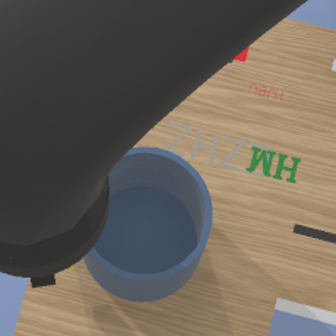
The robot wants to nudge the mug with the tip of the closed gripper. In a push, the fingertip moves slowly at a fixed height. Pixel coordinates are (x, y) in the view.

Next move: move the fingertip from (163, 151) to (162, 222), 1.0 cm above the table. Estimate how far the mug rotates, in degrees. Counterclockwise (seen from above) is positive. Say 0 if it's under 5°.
-34
